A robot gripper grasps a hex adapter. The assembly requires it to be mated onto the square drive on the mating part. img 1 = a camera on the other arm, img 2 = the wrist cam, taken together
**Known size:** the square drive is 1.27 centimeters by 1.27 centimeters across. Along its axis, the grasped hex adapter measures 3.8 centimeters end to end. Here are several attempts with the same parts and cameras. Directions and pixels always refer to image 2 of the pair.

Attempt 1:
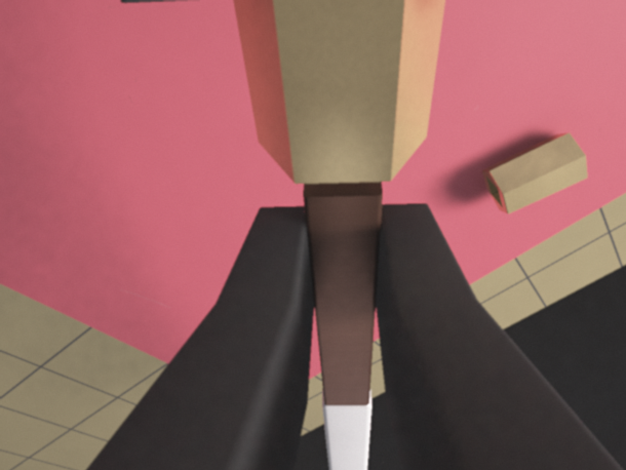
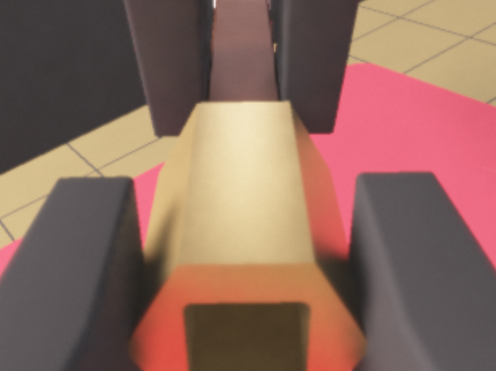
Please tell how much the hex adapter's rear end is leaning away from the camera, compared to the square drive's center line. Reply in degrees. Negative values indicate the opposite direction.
0.0
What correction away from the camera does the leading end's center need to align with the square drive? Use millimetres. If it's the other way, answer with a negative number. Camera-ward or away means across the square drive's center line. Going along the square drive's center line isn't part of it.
0
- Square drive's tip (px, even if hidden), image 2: (244, 152)
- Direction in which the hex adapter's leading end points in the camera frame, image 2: [0.01, -0.58, 0.82]

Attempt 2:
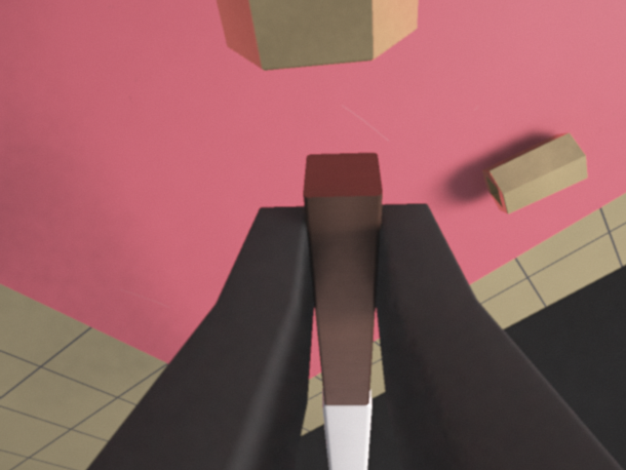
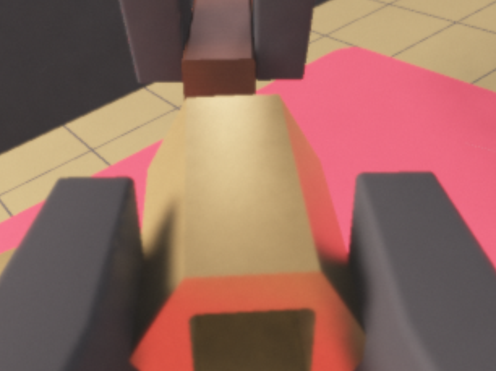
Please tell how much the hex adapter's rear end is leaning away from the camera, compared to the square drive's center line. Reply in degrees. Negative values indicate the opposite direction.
3.1
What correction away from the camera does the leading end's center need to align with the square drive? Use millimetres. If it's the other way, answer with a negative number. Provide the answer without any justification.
-3
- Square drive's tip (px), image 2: (219, 94)
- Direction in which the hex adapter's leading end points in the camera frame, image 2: [-0.05, -0.62, 0.78]

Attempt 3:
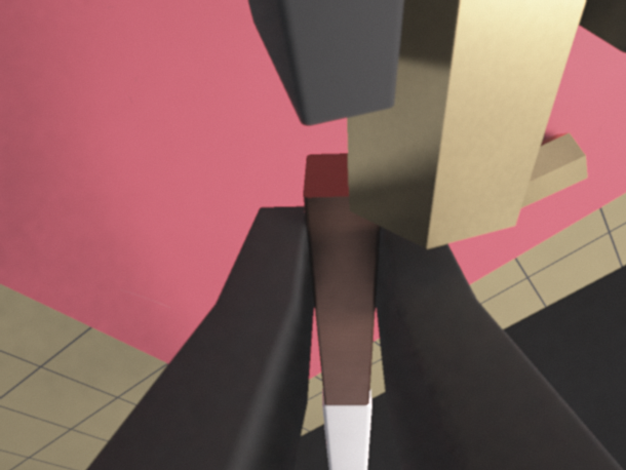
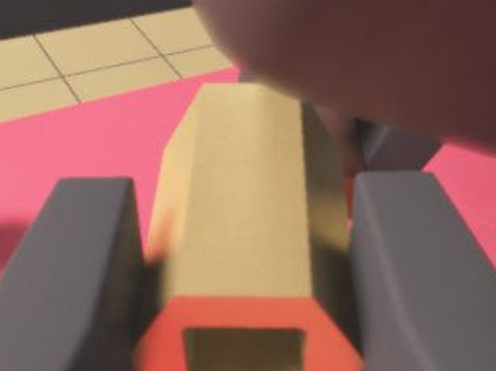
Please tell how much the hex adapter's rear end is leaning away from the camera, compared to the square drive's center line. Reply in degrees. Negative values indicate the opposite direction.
2.7
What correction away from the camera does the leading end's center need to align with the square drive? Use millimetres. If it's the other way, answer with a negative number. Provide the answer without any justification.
11
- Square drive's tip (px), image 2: (317, 202)
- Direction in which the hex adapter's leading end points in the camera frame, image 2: [0.04, -0.71, 0.71]

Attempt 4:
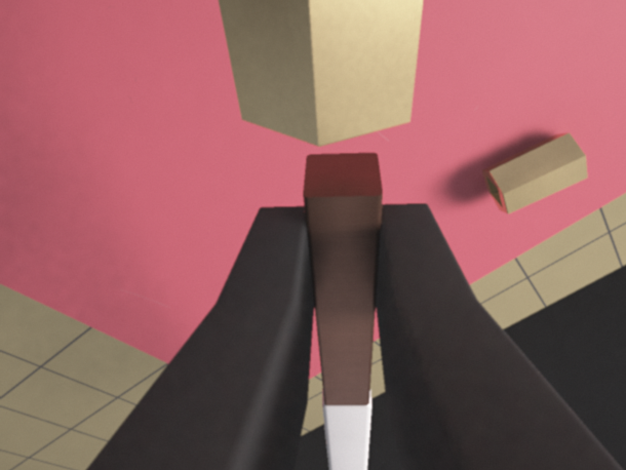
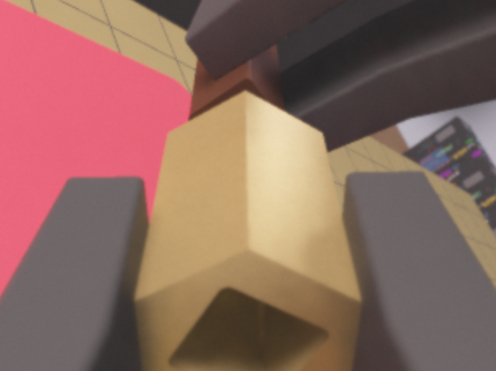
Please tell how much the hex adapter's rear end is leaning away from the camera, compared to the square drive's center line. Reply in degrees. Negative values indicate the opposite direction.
0.0
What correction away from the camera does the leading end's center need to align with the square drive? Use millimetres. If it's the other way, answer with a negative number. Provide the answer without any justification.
-1
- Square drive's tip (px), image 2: (238, 126)
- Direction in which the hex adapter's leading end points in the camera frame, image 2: [0.01, -0.58, 0.82]
